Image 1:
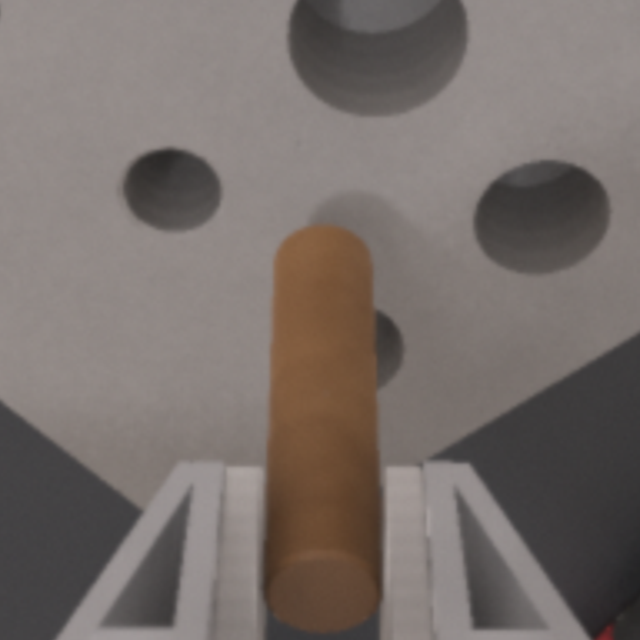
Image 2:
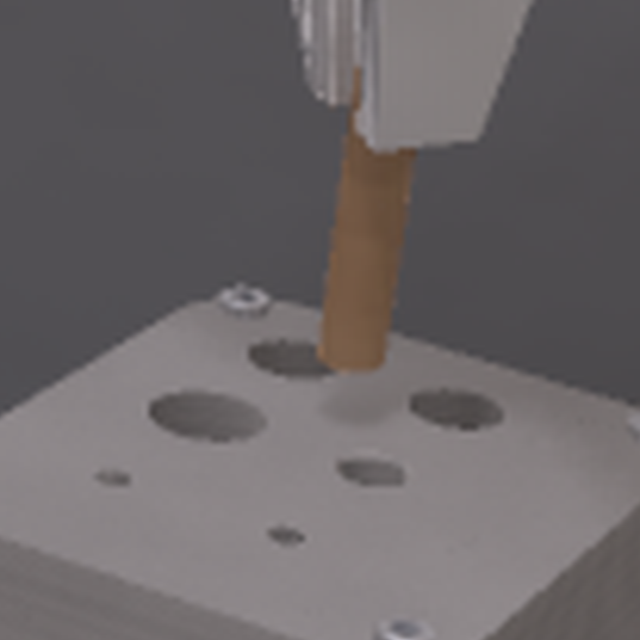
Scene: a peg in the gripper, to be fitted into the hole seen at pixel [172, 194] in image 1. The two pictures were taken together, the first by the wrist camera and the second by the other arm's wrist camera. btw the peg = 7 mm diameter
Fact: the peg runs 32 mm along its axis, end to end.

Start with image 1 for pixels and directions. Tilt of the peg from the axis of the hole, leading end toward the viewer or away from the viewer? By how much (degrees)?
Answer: 0°
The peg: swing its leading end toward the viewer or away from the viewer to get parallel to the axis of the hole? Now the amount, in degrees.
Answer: 0°
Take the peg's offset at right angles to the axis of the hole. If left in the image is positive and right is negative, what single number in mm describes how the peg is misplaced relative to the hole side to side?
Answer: -11.1 mm
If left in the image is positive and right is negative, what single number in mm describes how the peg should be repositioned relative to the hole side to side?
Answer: +11.1 mm
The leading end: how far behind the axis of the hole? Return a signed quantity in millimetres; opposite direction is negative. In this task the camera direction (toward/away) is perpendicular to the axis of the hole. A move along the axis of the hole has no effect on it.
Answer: +0.2
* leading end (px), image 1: (323, 262)
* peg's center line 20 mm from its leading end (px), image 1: (323, 454)
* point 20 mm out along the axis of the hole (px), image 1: (152, 370)
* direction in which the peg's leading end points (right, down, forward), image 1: [0.02, -0.71, 0.70]
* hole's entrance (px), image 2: (374, 469)
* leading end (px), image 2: (350, 360)
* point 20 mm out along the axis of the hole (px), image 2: (402, 283)
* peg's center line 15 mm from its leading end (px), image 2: (370, 221)
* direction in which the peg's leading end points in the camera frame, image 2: [-0.09, 0.81, 0.58]
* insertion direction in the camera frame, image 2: [-0.09, 0.81, 0.58]
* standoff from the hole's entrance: 6.9 mm
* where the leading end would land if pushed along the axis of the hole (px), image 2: (341, 423)
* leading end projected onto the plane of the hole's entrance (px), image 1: (323, 206)
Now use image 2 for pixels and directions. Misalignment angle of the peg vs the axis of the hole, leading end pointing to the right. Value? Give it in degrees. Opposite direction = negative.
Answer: 0
